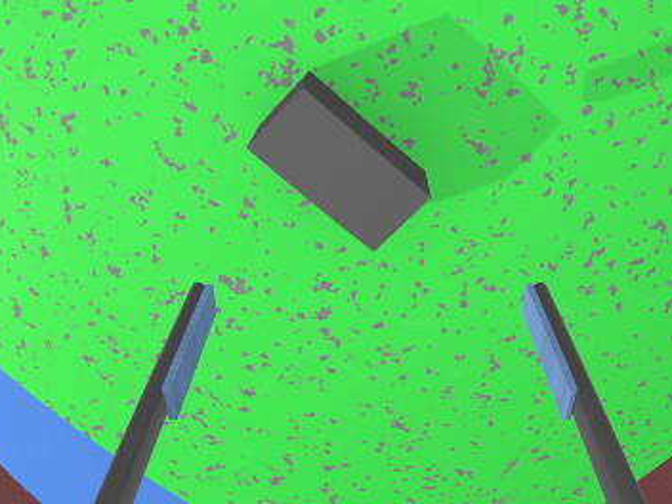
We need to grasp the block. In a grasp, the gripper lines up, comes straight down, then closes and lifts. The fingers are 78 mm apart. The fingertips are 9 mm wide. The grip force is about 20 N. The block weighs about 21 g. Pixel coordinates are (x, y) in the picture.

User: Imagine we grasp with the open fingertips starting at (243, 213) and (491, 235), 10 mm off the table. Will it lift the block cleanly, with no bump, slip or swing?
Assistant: No.
